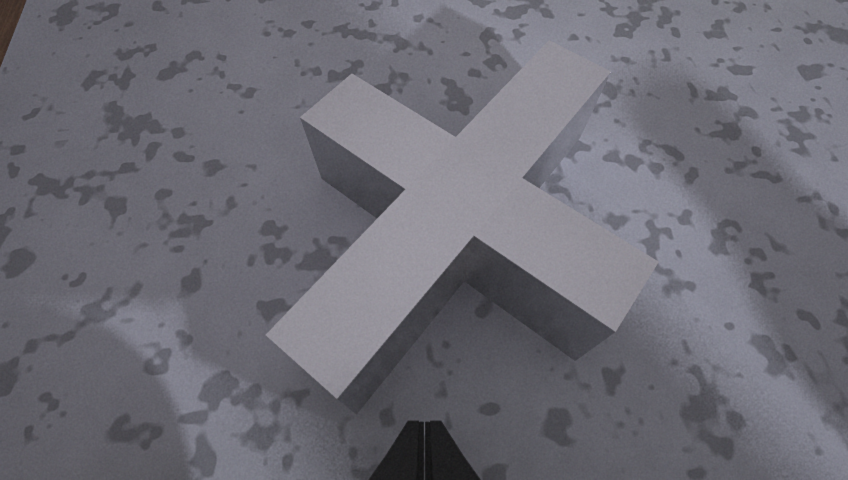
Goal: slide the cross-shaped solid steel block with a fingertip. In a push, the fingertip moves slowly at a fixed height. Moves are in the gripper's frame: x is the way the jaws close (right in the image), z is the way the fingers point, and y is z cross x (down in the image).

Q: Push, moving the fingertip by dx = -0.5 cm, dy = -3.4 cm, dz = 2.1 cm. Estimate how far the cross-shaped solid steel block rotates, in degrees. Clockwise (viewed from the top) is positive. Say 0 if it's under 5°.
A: 13

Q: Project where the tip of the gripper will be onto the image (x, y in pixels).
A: (408, 298)

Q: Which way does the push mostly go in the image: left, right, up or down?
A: up

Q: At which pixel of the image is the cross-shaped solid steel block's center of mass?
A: (460, 212)

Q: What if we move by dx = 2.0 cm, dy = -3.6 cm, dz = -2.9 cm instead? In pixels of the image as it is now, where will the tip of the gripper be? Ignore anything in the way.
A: (528, 341)

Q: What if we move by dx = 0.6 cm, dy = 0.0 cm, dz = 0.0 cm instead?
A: (449, 442)

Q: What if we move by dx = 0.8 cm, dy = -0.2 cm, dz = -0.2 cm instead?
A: (457, 439)
